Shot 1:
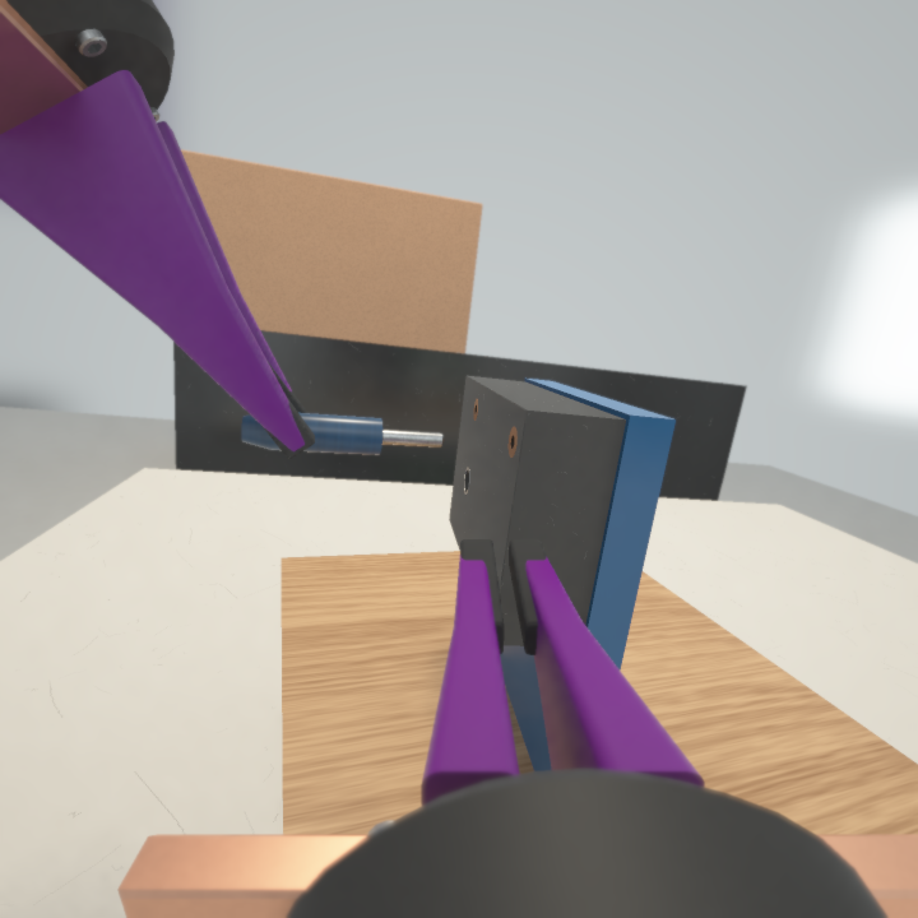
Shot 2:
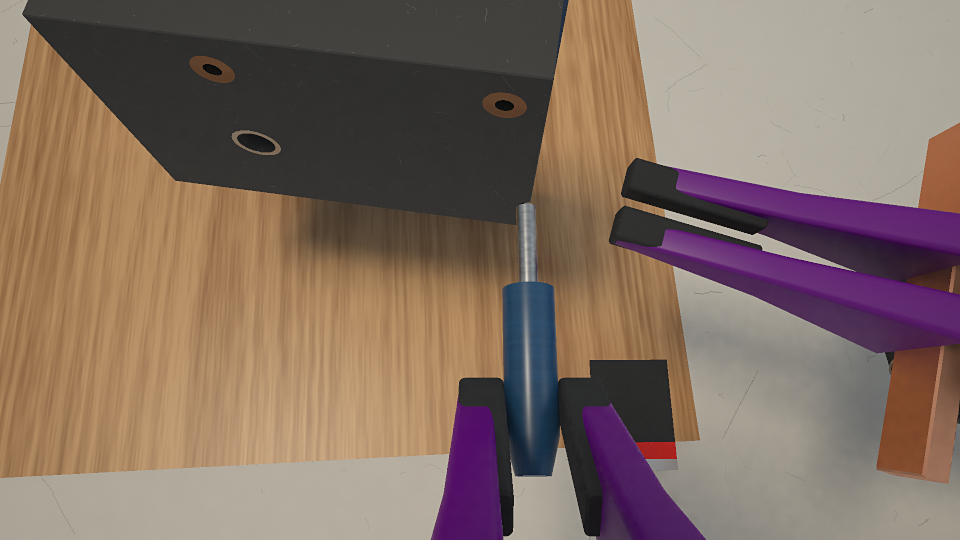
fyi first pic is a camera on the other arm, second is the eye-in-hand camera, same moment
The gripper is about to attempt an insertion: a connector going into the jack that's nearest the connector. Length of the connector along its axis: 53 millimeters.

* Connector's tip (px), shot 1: (442, 440)
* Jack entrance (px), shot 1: (512, 442)
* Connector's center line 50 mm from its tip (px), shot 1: (255, 429)
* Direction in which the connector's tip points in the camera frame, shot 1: [0.95, 0.04, 0.30]
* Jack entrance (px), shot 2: (504, 105)
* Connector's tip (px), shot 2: (525, 205)
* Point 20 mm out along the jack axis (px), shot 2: (492, 189)
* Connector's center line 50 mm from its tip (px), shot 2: (532, 459)
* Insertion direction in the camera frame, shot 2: [0.14, -0.94, 0.32]
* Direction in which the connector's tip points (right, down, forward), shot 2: [0.00, -0.94, 0.33]
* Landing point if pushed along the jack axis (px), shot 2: (537, 109)
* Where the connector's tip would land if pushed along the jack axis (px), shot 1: (518, 446)
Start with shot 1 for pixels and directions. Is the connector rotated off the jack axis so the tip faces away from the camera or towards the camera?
Away
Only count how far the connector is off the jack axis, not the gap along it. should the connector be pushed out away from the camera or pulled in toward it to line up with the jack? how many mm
pushed out away from the camera, 7 mm
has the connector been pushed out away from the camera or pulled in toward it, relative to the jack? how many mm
pulled in toward the camera, 7 mm
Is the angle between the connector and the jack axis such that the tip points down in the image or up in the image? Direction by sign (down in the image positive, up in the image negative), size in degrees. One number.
-1
